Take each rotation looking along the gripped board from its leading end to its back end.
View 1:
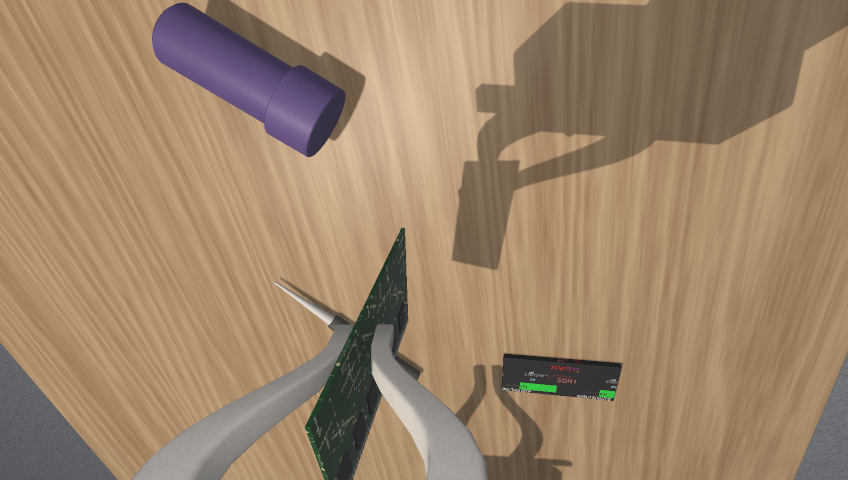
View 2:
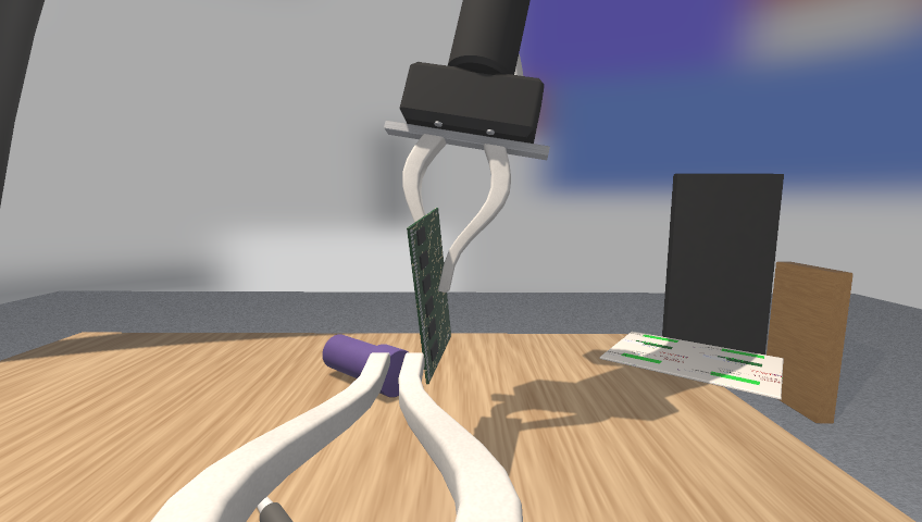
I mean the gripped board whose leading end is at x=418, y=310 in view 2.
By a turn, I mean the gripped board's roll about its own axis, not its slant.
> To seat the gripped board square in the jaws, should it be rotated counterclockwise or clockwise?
Clockwise
